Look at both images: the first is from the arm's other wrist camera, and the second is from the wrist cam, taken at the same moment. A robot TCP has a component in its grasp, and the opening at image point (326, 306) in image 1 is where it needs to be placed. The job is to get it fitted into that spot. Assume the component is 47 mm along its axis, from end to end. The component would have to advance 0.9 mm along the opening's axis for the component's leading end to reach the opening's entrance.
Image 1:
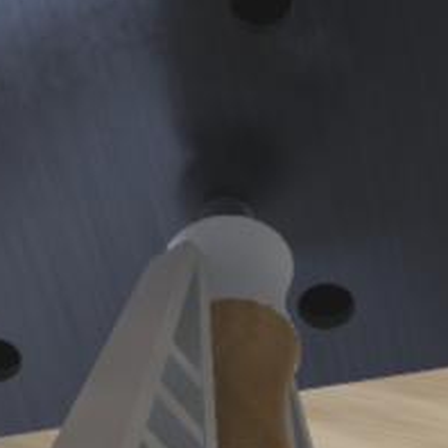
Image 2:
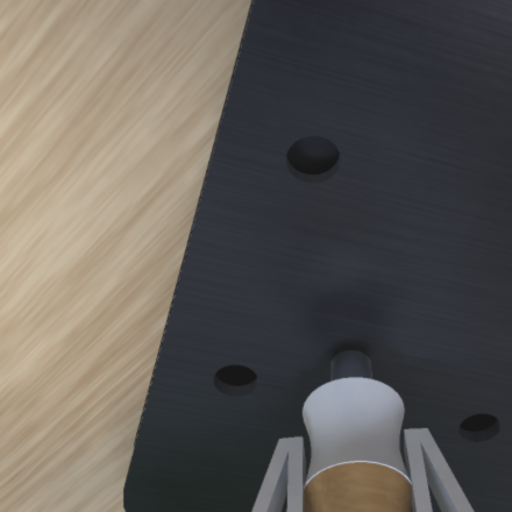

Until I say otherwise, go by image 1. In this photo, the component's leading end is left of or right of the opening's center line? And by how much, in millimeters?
Left, 12 mm
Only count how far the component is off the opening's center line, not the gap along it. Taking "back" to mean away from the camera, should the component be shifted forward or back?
back
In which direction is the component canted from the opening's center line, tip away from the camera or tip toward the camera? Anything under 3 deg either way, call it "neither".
neither
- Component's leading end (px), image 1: (225, 217)
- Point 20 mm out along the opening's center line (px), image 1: (337, 417)
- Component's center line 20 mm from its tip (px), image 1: (229, 324)
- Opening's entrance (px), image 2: (235, 380)
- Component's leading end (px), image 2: (350, 363)
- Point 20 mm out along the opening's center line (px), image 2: (225, 484)
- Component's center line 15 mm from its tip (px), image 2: (354, 439)
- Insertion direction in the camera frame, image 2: [-0.03, -0.52, 0.85]
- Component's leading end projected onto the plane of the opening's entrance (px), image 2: (350, 359)
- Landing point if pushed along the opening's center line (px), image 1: (225, 213)
